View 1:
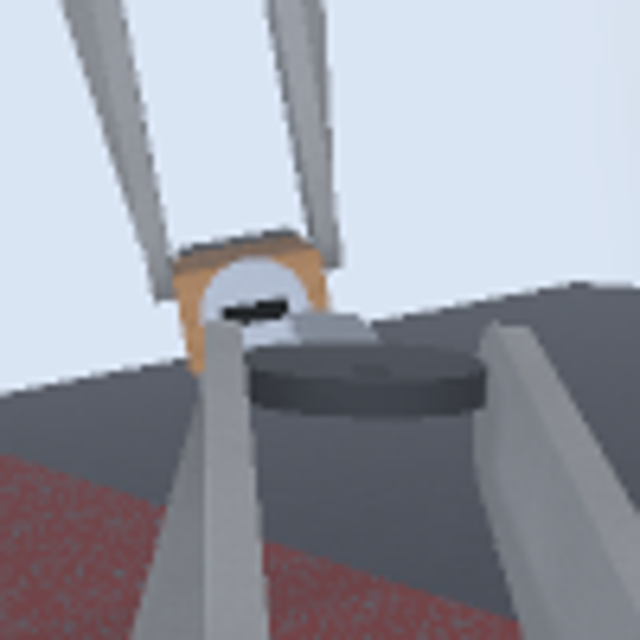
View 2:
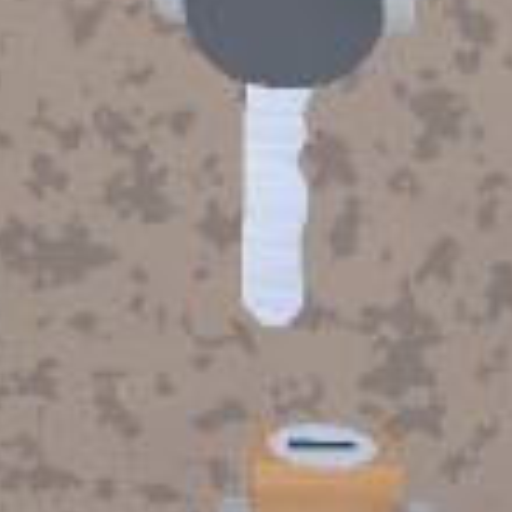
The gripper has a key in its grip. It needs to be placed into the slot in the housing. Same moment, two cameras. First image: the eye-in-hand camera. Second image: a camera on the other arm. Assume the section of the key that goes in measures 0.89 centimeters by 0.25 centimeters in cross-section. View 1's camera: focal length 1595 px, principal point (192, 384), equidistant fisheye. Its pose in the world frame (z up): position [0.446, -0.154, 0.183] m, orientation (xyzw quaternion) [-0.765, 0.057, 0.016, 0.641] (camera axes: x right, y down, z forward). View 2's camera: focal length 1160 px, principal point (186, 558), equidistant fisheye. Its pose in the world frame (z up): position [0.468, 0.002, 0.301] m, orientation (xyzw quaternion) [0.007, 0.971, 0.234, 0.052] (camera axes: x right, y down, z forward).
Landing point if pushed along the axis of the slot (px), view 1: (308, 306)
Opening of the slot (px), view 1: (255, 312)
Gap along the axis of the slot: 17.0 mm
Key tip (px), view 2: (275, 323)
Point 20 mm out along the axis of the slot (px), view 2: (331, 304)
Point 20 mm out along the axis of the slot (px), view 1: (263, 330)
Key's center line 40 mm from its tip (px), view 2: (284, 16)
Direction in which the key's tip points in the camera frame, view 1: [-0.02, -0.17, 0.99]
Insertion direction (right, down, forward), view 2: [-0.02, 0.88, 0.48]
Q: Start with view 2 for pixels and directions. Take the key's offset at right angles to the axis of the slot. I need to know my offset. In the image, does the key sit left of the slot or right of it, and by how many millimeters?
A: Left of it, 7.2 mm
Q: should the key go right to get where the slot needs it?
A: yes
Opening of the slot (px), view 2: (322, 445)
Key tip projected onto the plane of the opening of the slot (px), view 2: (269, 442)
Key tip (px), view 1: (318, 321)
